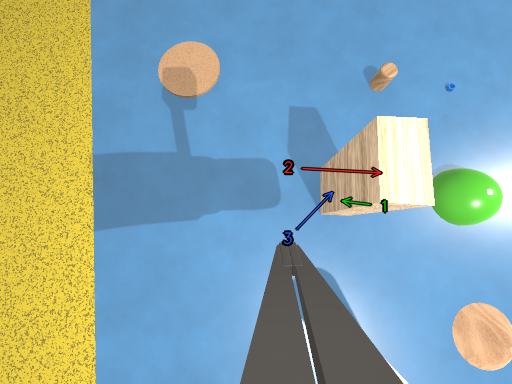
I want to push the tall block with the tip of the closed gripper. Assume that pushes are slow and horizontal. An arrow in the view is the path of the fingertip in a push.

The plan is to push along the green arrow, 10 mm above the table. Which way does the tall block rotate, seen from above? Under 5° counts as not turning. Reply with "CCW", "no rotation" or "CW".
CW
